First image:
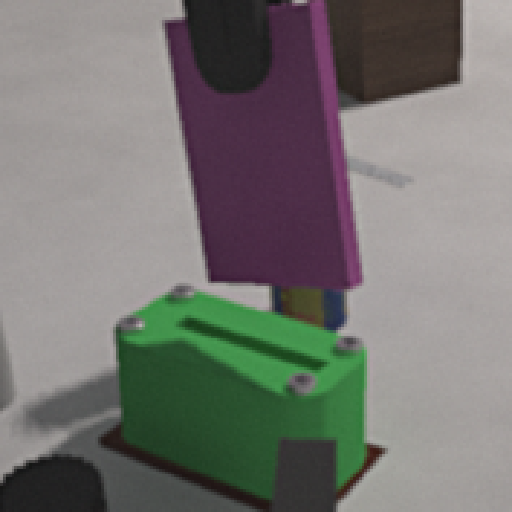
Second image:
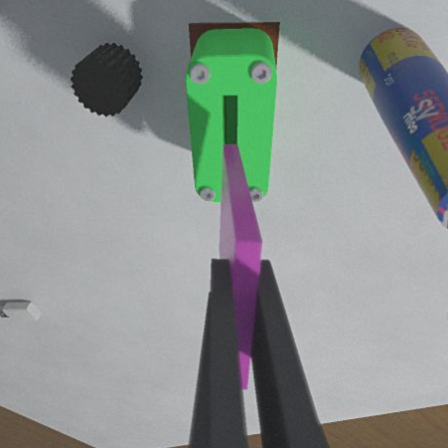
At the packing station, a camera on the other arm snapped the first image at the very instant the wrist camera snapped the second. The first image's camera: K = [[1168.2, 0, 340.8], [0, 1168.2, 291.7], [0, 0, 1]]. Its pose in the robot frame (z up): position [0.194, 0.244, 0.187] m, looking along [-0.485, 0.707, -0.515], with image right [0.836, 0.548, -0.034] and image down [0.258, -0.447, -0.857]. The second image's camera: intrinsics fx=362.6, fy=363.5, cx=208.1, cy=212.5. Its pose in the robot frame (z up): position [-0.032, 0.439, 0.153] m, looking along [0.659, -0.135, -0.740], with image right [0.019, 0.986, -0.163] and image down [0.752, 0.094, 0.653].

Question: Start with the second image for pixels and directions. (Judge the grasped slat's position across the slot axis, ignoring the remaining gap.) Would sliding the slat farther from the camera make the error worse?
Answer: Yes
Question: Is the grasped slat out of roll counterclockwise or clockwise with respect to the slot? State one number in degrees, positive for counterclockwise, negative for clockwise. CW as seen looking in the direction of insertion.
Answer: -3
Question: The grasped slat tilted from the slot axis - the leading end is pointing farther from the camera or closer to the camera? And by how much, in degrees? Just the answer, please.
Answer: 14° farther
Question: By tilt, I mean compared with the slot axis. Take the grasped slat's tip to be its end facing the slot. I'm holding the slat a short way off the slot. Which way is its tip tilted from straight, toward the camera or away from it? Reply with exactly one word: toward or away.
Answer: away
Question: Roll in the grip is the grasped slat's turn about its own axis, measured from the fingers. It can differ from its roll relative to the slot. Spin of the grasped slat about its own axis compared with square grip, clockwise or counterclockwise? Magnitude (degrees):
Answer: 0°
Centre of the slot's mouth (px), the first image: [249, 343]
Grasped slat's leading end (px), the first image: [283, 283]
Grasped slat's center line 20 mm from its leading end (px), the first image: [269, 199]
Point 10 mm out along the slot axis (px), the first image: [248, 306]
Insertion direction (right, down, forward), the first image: [-0.01, 0.89, 0.46]
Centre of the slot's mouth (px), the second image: [230, 148]
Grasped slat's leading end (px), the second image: [227, 200]
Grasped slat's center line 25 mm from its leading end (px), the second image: [231, 235]
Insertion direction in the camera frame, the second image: [0.09, -0.66, 0.75]
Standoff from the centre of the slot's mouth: 18.9 mm
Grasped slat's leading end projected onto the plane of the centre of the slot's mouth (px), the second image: [229, 170]
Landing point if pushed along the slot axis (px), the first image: [284, 355]
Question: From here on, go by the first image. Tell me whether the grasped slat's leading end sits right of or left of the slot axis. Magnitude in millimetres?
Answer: 8.2 mm right
